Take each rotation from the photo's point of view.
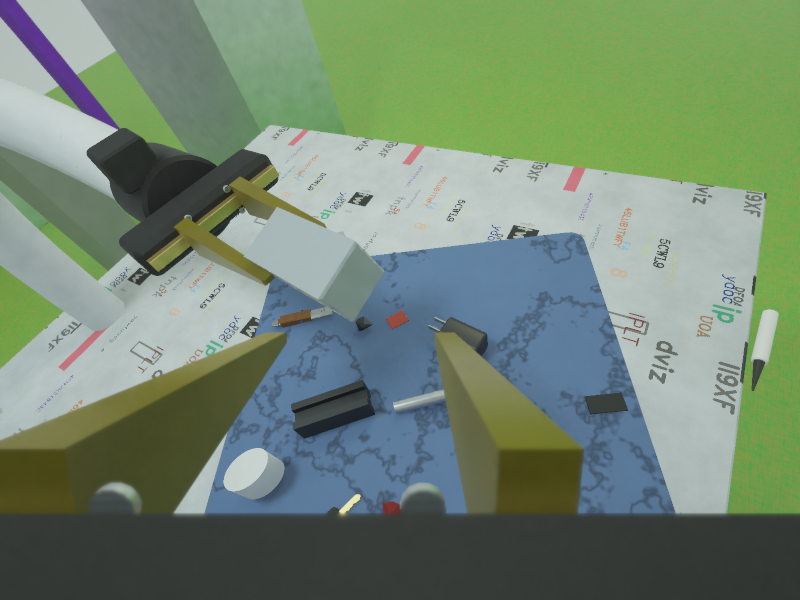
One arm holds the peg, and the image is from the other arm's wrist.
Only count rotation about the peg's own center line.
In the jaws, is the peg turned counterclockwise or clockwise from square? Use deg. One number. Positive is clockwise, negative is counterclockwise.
-17
